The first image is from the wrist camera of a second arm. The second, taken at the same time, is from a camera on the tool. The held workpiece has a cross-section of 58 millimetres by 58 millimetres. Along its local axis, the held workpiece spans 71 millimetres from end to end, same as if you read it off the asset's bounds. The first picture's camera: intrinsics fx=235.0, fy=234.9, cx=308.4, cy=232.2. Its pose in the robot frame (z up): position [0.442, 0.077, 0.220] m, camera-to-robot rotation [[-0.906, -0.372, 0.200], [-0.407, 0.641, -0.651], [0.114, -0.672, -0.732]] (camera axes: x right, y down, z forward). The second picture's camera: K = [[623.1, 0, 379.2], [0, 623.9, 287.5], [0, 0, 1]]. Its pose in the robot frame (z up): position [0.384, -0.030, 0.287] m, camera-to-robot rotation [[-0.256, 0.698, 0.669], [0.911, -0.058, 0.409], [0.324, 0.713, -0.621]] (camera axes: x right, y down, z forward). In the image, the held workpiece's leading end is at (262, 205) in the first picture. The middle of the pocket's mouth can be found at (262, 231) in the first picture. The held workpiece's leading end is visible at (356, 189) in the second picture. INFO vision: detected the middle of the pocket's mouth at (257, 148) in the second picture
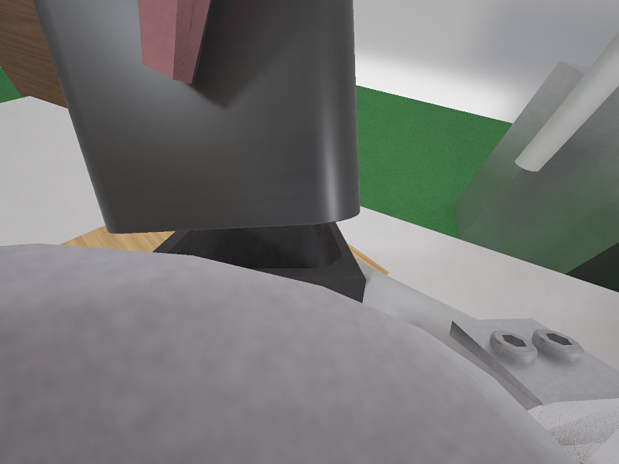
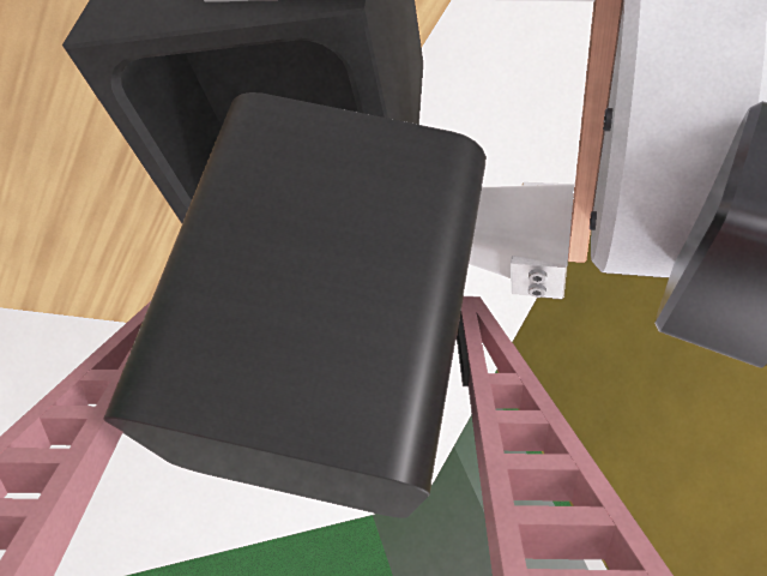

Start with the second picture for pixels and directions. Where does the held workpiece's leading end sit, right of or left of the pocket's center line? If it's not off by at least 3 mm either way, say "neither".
Right

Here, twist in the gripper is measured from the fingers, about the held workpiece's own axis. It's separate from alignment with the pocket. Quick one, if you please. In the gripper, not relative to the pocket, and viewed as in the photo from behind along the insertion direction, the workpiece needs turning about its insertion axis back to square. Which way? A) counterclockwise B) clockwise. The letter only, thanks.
A

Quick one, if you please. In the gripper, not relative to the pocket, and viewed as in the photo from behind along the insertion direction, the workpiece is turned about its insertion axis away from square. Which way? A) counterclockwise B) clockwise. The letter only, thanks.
B

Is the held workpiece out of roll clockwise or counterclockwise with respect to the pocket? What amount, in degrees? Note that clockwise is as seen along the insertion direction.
Clockwise, 14 degrees

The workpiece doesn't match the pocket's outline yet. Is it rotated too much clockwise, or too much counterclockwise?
It's rotated too much clockwise.

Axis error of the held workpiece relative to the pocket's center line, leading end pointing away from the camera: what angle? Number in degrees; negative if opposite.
-10

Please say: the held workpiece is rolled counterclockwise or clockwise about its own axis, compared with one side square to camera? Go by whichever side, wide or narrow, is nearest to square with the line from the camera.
Counterclockwise

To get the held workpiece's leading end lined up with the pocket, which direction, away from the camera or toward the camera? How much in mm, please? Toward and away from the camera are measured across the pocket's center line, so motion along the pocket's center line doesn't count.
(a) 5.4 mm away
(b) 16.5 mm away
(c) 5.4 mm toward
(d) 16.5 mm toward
b
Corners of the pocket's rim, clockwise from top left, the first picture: (213, 209), (319, 211), (341, 265), (160, 265)
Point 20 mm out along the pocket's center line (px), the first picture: (261, 188)
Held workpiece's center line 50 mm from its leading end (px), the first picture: (234, 11)
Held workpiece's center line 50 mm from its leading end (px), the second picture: (304, 377)
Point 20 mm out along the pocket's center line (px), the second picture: (243, 200)
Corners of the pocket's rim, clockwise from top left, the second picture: (102, 67), (336, 40), (382, 214), (202, 224)
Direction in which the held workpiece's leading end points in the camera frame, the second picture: [0.21, -0.88, 0.42]
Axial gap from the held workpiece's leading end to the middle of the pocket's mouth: 22.0 mm
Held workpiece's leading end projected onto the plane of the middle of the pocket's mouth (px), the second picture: (364, 129)
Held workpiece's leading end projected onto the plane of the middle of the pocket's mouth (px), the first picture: (264, 267)

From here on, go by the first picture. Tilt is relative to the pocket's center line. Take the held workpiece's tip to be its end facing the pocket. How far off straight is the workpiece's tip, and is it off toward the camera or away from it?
9°, toward the camera
